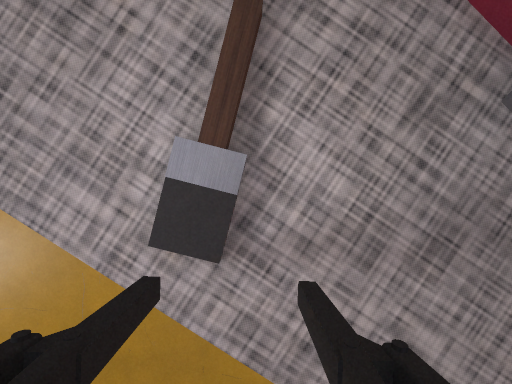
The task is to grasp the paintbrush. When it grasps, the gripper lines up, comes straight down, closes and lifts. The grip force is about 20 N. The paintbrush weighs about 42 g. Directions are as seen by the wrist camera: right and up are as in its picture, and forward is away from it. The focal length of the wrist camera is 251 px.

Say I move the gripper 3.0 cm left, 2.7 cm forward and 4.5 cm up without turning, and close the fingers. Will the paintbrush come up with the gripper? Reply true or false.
true

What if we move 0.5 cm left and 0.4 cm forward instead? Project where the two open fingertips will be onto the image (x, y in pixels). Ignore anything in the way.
[153, 286] and [287, 290]
